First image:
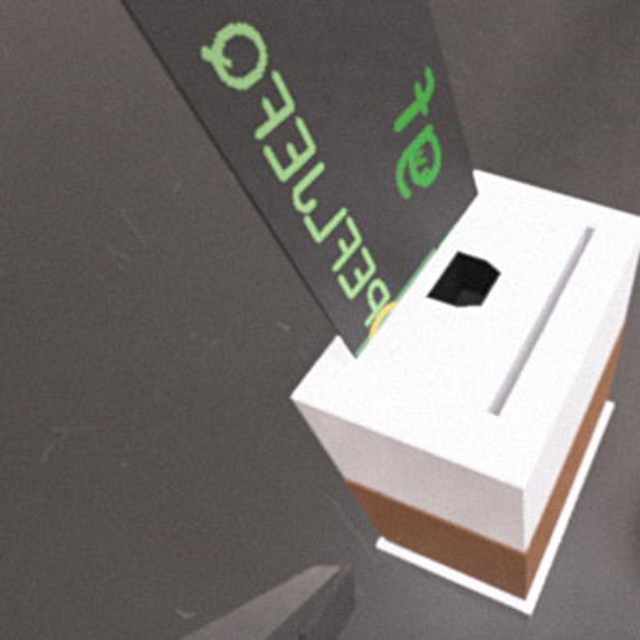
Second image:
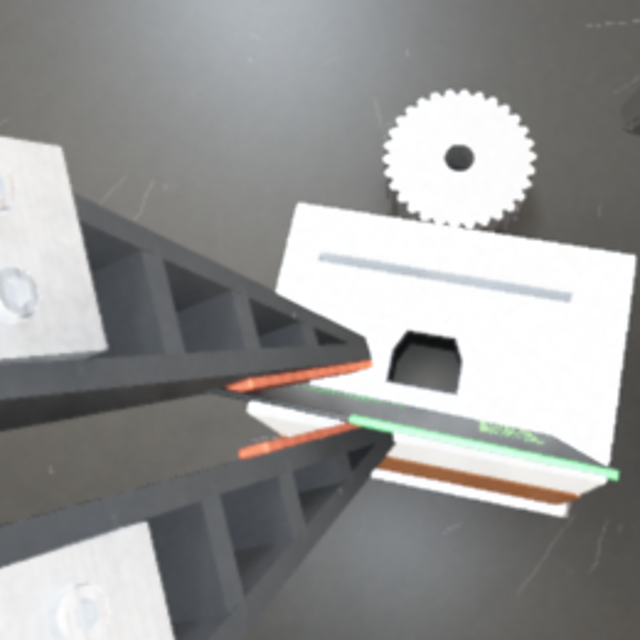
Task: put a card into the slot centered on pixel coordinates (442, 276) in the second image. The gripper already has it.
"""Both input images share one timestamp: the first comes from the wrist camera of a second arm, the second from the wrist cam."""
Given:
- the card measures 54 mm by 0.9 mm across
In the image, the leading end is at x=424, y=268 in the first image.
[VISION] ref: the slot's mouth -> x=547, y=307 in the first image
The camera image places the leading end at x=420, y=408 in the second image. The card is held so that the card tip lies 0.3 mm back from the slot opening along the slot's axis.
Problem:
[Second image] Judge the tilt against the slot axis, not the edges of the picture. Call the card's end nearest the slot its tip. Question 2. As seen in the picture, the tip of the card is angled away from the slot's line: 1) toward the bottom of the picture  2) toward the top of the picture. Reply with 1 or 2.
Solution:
2

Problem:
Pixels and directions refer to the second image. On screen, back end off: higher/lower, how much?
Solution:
Lower, 10°

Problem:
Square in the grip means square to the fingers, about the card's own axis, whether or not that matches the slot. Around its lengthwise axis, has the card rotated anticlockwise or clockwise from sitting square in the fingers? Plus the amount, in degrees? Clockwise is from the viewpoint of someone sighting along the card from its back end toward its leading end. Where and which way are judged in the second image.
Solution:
clockwise, 27 deg

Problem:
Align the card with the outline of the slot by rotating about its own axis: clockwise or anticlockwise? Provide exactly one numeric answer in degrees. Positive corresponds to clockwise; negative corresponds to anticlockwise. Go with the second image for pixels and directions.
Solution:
-1

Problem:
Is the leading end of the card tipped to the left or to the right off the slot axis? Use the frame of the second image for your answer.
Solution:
right

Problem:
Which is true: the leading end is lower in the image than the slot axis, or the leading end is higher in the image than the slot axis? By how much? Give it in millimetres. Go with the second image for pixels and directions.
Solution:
lower, 28.7 mm

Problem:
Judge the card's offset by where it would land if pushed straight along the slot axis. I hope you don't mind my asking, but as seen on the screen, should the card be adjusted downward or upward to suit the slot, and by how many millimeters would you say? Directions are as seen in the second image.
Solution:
Upward, 28.7 mm

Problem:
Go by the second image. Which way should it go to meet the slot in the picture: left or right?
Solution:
Right
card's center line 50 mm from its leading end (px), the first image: x=322, y=21
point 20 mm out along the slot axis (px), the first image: x=550, y=236
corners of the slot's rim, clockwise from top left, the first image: x=585, y=222, x=597, y=226, x=498, y=415, x=485, y=410
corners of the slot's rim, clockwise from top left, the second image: x=318, y=249, x=575, y=291, x=573, y=304, x=315, y=261
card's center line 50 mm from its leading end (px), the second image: x=397, y=414
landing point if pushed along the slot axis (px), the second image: x=420, y=408
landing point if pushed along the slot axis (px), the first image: x=424, y=269

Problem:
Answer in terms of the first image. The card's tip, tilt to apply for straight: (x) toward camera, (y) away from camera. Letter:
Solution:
y

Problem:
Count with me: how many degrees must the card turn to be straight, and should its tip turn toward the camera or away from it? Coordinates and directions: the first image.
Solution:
5 degrees, away from the camera.
